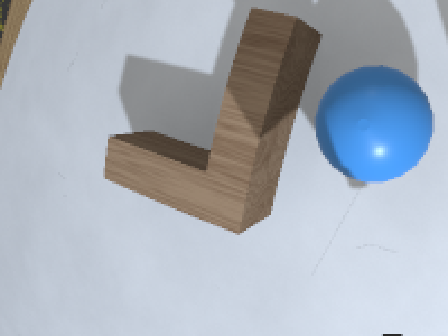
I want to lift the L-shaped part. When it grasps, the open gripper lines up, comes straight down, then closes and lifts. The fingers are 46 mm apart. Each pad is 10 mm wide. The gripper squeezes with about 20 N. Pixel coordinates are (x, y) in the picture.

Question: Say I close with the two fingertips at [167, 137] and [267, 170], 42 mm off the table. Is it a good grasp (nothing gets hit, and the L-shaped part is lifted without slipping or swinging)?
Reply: No.
